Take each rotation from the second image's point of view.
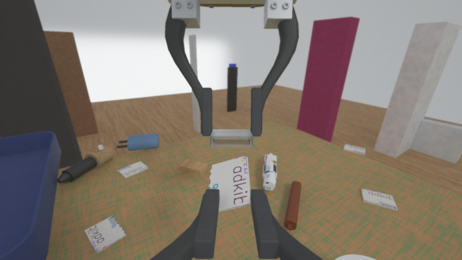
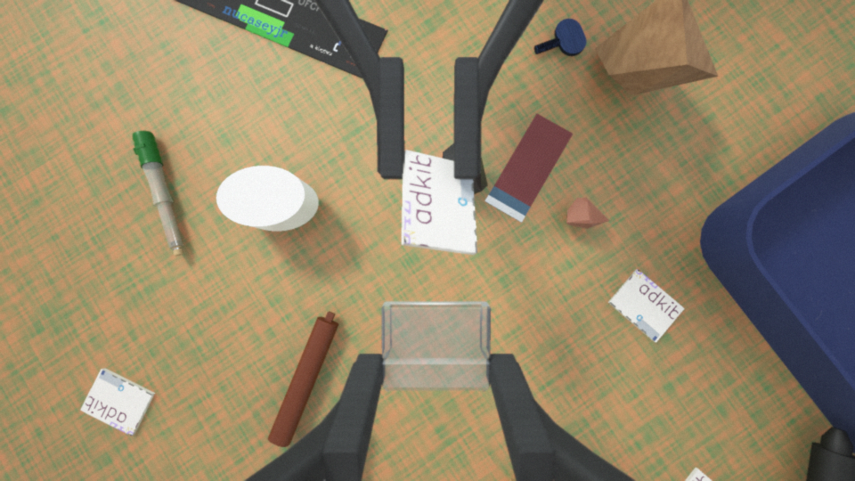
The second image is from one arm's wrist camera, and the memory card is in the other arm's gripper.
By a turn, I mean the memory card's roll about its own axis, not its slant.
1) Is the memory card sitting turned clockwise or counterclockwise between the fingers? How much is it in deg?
22.4 degrees clockwise

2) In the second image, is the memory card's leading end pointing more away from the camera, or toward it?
toward

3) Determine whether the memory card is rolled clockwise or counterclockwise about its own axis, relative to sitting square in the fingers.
clockwise
